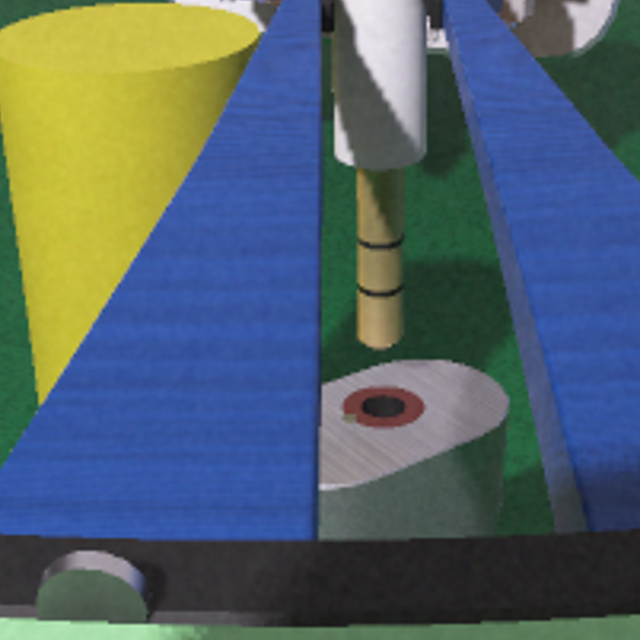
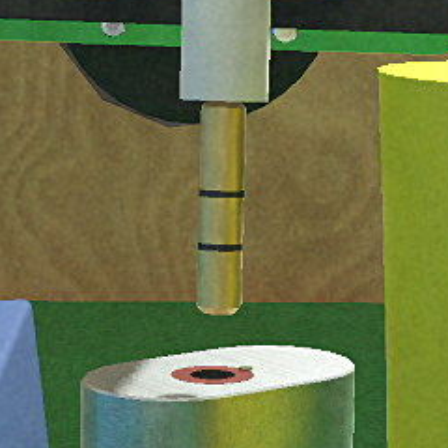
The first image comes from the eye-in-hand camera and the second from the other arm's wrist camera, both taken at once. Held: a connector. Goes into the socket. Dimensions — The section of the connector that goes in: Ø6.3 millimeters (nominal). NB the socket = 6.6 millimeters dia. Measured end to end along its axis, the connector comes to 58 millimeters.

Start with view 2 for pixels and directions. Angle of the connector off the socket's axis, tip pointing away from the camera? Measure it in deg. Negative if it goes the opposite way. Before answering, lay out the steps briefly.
If it were straight, the connector would be seen about 79° from end-on
It's seen about 83° from end-on
Its top leans 83 - 79 = 4° farther from the camera, so its tip points closer to the camera
Final answer: -4
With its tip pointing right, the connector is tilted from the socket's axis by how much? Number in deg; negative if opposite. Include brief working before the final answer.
Tip at (218, 312)
30 mm back along its center line: (224, 100)
If it were straight, that would be at (221, 101)
The difference has a component of 2.5 px right
At about 7.17 px/mm, that's 2.5 / 7.17 = 0.3 mm
Its top leans asin(0.3 / 30) = 1° that way, so its tip points left
Final answer: -1
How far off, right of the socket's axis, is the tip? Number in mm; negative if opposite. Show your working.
Tip at (218, 312), socket at (212, 374)
Gap along the axis ≈ 9.6 mm
Pushed straight in, it lands at (217, 378)
Its miss has a component of 5.2 px right
Scale that way ≈ 6.99 px/mm
Offset = 5.2 / 6.99 = 0.7 mm
Final answer: 0.7
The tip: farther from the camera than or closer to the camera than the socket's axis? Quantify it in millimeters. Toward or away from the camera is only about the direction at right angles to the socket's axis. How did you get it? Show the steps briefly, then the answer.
View 2: tip at (218, 312), socket at (212, 374)
View 1: tip at (379, 340), socket at (383, 406)
Let g be the gap along the axis, d the offset away from view 2's camera, and s the offset to the right in view 2
s ≈ 0.7 mm
In view 2 it looks 8.8 mm out along the axis: 0.98 g + 0.22 d = 8.8
In view 1 it looks 9.6 mm out along the axis: 0.86 g - 0.51 d = 9.6
Solving: g = 9.6 mm, d = -2.7 mm
Final answer: 2.7 mm closer
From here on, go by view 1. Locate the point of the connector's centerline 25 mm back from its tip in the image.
(380, 184)
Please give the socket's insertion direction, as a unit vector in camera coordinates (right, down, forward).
[0.04, 0.96, 0.26]
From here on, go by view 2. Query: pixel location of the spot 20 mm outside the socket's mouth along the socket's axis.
(214, 237)
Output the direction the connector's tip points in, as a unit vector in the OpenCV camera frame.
[-0.03, 0.99, 0.12]
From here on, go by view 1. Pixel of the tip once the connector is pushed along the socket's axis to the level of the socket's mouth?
(378, 398)
